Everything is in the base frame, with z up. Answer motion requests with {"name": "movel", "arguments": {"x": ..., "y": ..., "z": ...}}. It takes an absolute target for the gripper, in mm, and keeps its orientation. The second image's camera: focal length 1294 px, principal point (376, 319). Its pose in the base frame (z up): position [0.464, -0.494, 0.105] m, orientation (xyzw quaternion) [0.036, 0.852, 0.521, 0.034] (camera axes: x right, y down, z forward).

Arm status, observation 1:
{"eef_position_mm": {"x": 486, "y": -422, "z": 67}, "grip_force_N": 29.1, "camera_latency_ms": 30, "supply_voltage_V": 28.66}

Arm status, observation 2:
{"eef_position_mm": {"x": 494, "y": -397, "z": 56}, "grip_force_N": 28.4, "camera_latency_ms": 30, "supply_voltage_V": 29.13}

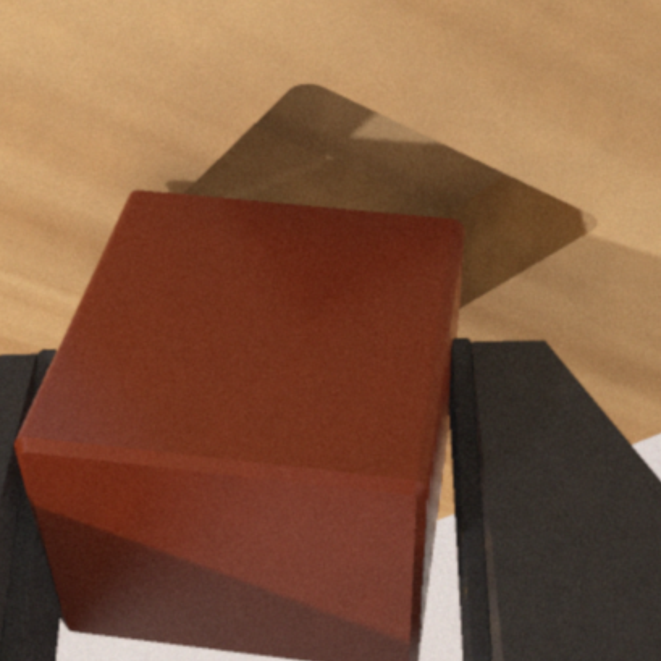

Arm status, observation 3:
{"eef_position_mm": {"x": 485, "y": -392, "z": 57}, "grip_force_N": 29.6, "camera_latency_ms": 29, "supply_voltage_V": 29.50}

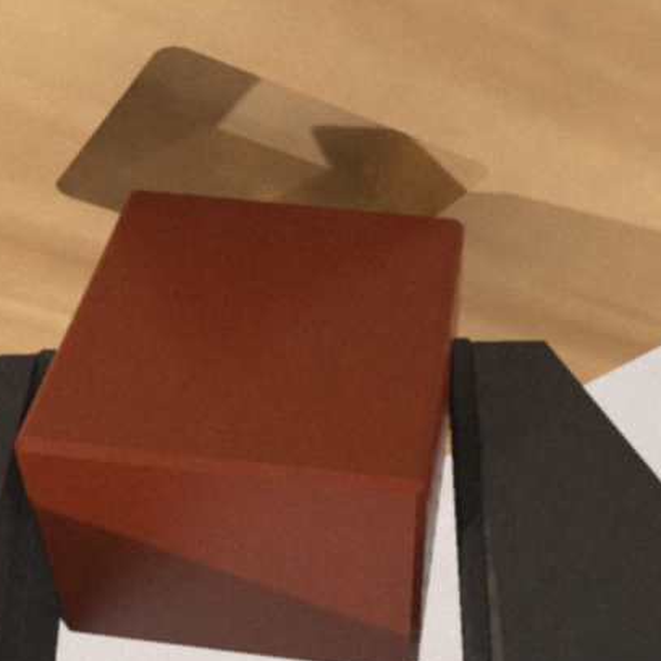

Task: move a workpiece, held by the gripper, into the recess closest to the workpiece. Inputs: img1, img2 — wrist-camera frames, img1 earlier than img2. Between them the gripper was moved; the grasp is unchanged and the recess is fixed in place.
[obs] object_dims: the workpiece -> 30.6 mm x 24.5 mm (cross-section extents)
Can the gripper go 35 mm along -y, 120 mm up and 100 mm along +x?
{"name": "movel", "arguments": {"x": 585, "y": -427, "z": 177}}
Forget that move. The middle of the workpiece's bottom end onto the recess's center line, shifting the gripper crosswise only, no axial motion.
{"name": "movel", "arguments": {"x": 487, "y": -402, "z": 57}}
